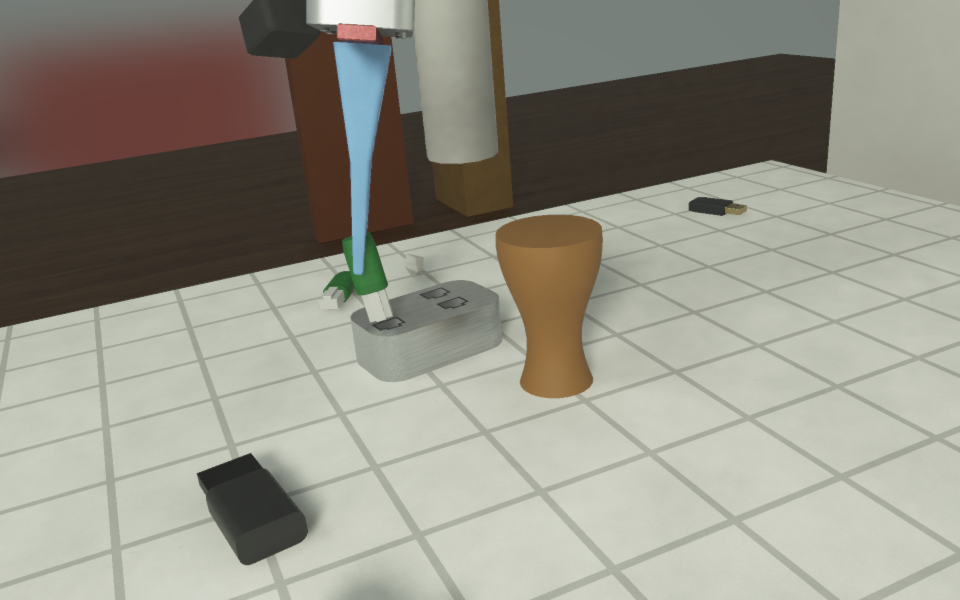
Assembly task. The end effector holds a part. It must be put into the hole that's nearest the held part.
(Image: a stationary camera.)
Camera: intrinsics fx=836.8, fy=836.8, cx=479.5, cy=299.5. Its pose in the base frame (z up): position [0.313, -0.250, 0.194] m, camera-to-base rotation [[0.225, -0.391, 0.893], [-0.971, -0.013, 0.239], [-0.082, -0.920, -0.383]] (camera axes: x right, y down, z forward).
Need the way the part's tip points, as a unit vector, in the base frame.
[-0.05, -0.20, -0.98]
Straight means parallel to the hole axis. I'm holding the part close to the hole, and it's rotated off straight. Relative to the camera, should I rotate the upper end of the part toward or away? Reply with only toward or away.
toward
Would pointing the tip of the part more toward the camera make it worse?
Yes
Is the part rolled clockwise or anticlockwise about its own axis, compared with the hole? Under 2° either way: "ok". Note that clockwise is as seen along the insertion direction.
clockwise
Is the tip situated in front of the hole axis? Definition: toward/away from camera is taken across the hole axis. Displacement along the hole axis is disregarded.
no
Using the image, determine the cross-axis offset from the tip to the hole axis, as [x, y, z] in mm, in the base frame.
[-1.3, -3.8, 0.0]
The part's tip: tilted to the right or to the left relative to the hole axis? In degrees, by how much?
right, 9°
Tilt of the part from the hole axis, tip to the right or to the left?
right
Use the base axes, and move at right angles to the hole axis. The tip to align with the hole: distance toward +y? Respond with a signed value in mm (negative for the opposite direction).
-3.8
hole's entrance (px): x=388, y=323
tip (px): x=381, y=317
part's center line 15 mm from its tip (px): x=372, y=290
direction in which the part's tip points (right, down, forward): [0.26, 0.93, 0.28]
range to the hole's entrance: 42.4 cm
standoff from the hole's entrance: 2.5 mm
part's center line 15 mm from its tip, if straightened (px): x=377, y=290
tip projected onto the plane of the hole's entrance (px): x=382, y=322
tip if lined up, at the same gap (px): x=388, y=319
